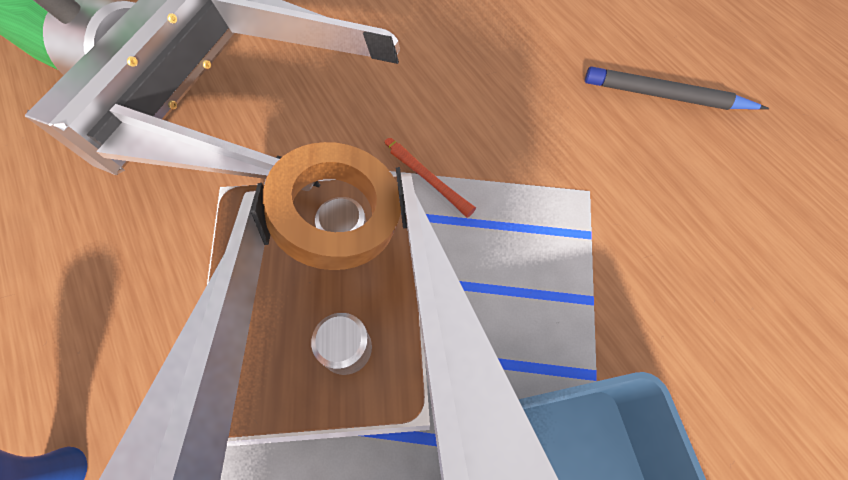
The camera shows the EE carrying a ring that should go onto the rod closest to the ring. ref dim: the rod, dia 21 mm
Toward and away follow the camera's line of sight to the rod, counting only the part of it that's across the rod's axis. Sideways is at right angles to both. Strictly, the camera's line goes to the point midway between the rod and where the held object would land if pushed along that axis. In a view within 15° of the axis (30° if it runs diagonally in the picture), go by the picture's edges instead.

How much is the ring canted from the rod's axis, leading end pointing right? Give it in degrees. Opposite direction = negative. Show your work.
Leading end at (332, 211)
10 mm back along its center line: (334, 197)
If it were straight, that would be at (327, 198)
The difference has a component of 7.6 px right
At about 2.81 px/mm, that's 7.6 / 2.81 = 2.7 mm
Its rear end leans asin(2.7 / 10) = 16° that way, so its leading end points left
Answer: -16

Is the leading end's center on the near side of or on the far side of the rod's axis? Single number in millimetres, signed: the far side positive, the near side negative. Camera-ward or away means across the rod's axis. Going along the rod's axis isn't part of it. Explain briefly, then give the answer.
Leading end at (332, 211), rod at (339, 216)
Gap along the axis ≈ 16.9 mm
Pushed straight on, it lands at (340, 231)
Its miss has a component of 14.7 px to the near side
Scale that way ≈ 2.11 px/mm
Offset = 14.7 / 2.11 = 7.0 mm
Answer: -7.0

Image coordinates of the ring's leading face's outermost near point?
(353, 267)

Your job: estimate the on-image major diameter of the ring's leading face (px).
131

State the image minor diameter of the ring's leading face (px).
109

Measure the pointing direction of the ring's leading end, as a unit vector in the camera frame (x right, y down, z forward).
[-0.26, 0.47, 0.84]
